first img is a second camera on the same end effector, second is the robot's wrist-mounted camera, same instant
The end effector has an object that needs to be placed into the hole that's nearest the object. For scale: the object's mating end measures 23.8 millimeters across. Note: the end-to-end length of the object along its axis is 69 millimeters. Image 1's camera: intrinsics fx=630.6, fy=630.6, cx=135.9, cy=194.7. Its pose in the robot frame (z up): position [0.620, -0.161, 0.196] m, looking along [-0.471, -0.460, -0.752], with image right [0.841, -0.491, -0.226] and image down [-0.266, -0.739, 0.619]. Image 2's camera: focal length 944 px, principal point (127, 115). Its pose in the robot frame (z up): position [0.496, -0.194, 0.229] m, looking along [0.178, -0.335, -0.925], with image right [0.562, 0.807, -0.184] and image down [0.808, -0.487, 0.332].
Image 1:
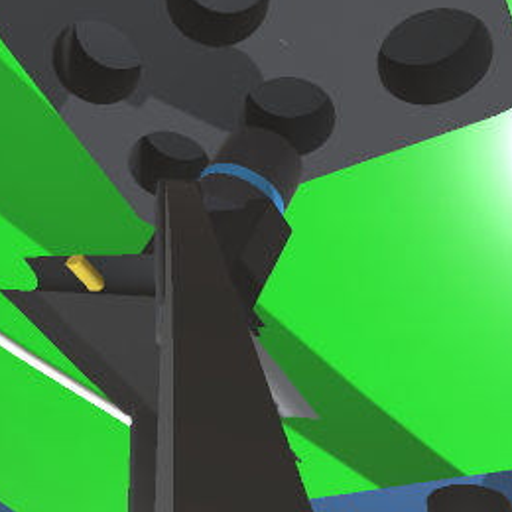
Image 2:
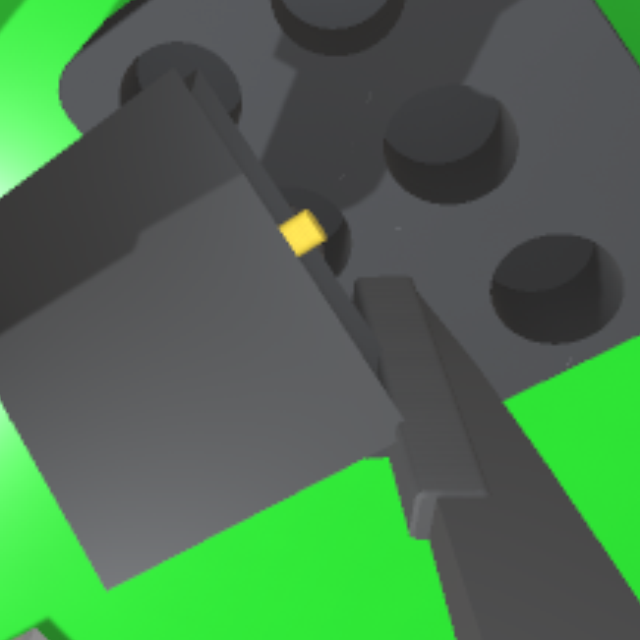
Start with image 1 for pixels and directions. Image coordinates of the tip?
(263, 158)

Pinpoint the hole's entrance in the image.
(286, 119)

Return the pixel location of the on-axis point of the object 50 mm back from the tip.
(179, 300)

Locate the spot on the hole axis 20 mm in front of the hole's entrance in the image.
(282, 158)

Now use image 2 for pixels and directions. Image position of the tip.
(268, 254)

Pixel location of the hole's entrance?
(290, 242)

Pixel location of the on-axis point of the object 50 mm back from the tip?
(185, 306)

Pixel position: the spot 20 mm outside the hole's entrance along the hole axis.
(287, 286)

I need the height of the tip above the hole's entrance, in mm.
15.4 mm

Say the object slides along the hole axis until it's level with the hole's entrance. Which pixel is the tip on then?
(271, 222)

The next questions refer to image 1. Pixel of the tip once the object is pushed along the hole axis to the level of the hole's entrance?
(267, 128)

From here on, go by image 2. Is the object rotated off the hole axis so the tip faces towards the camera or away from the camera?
away

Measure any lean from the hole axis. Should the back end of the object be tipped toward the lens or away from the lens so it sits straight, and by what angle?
Away from the lens, 16°

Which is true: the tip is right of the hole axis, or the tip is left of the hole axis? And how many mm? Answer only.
left, 4.4 mm

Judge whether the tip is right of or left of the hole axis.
left

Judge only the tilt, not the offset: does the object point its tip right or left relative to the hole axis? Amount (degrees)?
right, 14°

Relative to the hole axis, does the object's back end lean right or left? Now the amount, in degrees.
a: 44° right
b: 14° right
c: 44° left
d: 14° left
d

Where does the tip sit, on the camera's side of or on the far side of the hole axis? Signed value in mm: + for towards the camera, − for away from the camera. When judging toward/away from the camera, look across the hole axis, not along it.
4.5

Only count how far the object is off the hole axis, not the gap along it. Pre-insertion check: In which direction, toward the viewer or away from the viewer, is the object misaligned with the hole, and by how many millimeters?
Toward the viewer, 4.5 mm
